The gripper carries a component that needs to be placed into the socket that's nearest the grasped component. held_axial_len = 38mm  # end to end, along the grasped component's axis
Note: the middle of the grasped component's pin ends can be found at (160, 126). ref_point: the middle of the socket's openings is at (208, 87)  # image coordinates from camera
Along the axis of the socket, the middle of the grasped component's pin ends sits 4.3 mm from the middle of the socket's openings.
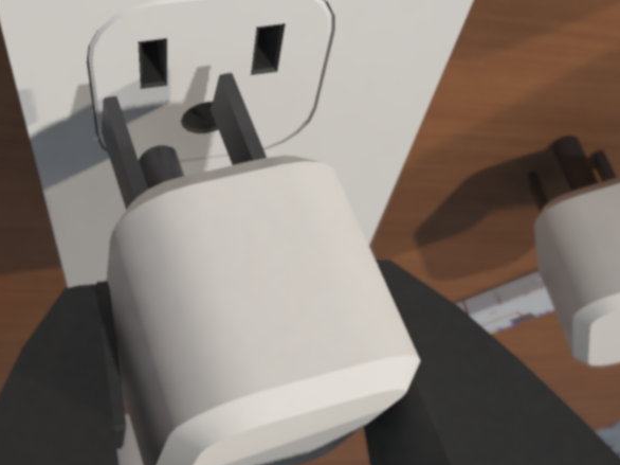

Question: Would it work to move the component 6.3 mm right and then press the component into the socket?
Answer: No. Swing the component's back end 8° left and 6° closer to the camera, pivoting on its tip. Turn it 5° counterclockwise, as seen from its back end. Then make that move, and guide it straight in.

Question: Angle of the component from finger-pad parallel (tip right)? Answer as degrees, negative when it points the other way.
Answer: -9
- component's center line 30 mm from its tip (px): (248, 375)
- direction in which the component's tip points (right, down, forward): [-0.27, -0.87, 0.41]
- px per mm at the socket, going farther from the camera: 5.4
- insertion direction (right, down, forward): [-0.12, -0.86, 0.49]
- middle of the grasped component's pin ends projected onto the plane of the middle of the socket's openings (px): (155, 96)
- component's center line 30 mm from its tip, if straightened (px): (203, 377)
